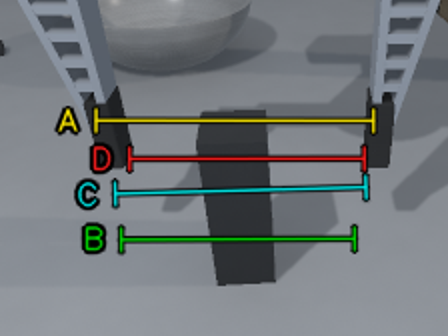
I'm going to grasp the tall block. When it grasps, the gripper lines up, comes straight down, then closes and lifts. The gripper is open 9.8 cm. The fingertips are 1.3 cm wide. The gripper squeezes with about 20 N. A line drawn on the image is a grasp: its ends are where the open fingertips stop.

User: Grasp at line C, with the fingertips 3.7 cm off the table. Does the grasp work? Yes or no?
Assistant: Yes
